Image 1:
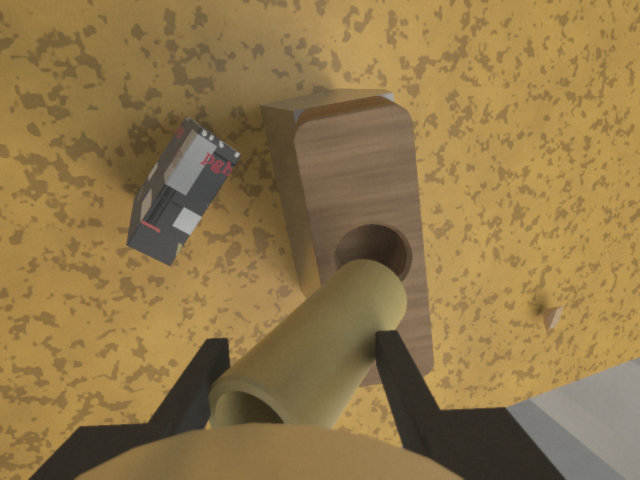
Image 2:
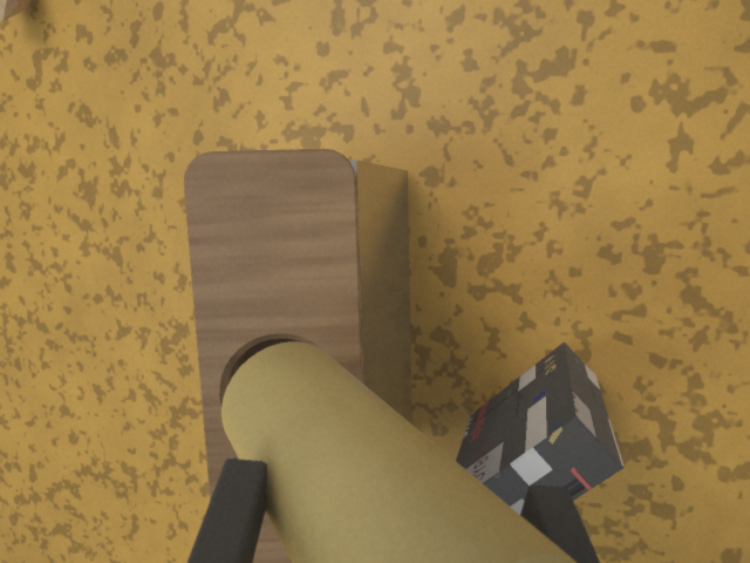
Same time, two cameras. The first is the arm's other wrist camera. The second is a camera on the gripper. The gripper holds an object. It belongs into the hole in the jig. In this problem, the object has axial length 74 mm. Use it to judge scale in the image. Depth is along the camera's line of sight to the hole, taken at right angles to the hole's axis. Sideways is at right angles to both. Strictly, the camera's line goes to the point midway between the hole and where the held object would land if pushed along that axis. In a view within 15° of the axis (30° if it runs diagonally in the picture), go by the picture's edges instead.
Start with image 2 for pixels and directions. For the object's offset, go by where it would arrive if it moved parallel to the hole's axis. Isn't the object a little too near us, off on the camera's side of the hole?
Yes

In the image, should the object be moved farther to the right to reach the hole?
No

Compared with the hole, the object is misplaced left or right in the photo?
Right

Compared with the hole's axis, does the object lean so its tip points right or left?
left
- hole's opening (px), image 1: (371, 260)
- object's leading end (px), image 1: (368, 295)
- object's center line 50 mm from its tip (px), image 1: (303, 372)
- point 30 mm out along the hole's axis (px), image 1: (381, 297)
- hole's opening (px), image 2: (281, 393)
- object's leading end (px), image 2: (285, 401)
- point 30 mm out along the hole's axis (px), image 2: (260, 445)
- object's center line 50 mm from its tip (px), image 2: (396, 540)
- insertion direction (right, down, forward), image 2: [-0.03, -0.15, 0.99]
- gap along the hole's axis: 18.7 mm
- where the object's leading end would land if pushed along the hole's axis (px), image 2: (295, 375)
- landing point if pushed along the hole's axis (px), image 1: (363, 272)

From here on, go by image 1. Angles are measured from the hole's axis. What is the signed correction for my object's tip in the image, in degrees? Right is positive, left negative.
-27°

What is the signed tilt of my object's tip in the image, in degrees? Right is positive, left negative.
27°
